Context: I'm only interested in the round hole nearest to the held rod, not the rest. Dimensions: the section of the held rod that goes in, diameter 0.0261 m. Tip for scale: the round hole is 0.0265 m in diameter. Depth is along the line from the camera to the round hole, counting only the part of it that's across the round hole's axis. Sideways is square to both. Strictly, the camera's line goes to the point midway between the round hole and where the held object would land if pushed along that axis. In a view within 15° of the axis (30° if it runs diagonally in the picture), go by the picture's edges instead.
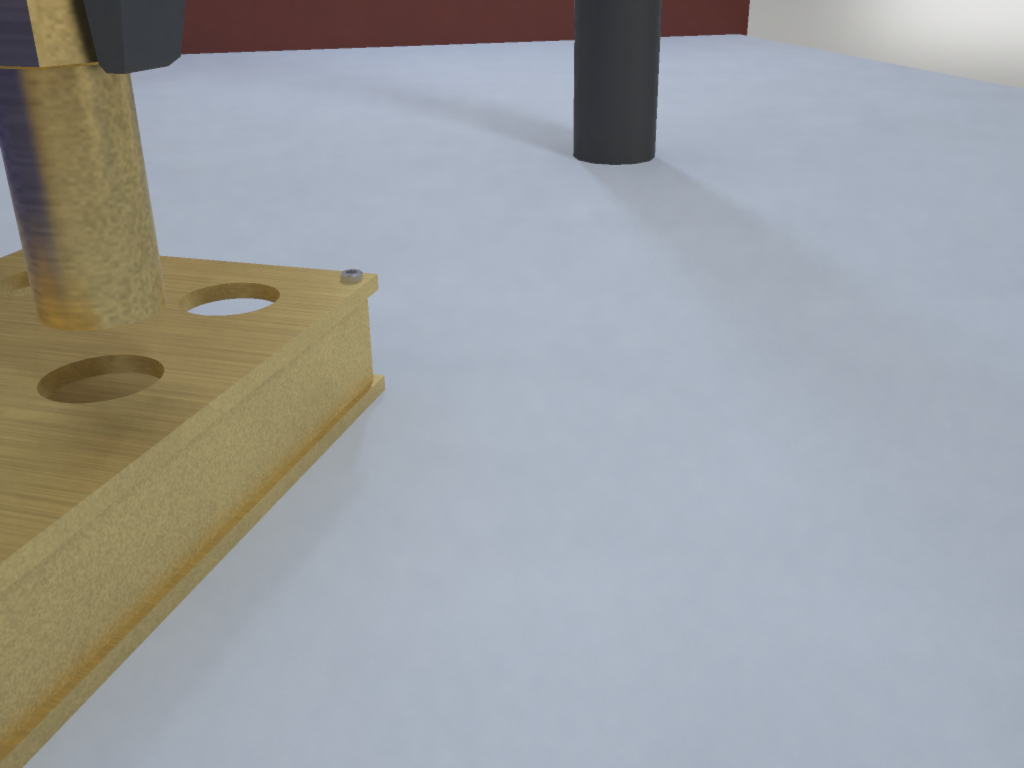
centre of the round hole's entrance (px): (101, 377)
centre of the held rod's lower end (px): (103, 308)
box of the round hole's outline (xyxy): [36, 354, 164, 403]
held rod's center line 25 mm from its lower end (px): (81, 193)
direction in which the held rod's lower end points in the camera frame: [0.01, 0.91, 0.41]
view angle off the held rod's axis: 72 degrees
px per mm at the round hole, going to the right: 4.9
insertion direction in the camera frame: [0.01, 0.91, 0.41]
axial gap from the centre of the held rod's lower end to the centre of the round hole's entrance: 16 mm
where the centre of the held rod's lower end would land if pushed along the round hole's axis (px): (116, 376)
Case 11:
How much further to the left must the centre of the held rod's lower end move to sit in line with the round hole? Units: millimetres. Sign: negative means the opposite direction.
3
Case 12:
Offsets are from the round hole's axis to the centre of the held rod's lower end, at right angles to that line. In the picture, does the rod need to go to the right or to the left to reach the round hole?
It needs to go to the left.
